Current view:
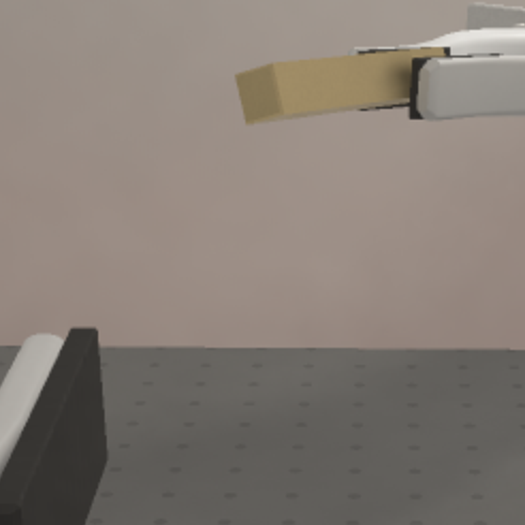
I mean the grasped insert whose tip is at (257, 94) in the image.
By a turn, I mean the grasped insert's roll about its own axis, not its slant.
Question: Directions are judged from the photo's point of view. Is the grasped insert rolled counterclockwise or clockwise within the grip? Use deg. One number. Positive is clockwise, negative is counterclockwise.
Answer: -19
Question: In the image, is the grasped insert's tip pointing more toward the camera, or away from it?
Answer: toward
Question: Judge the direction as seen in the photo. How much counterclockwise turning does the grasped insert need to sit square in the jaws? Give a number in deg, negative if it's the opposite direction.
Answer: -19
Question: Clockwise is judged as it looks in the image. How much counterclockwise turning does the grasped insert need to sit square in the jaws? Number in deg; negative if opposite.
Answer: -19
